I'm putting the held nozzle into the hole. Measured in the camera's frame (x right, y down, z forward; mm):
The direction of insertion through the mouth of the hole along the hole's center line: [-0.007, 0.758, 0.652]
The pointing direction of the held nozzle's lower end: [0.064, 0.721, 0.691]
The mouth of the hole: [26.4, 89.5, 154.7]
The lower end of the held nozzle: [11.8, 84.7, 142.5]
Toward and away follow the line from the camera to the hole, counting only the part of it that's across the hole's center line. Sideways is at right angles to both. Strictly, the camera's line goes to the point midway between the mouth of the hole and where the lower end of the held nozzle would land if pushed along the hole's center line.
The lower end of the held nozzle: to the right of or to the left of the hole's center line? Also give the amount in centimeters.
Left, 1.2 cm
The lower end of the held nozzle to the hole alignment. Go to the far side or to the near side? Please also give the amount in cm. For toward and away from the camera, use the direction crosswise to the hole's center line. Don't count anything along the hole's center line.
Far side, 1.1 cm
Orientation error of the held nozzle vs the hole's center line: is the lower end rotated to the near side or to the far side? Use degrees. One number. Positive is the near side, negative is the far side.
-4
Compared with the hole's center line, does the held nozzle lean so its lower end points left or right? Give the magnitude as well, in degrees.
Right, 3 degrees
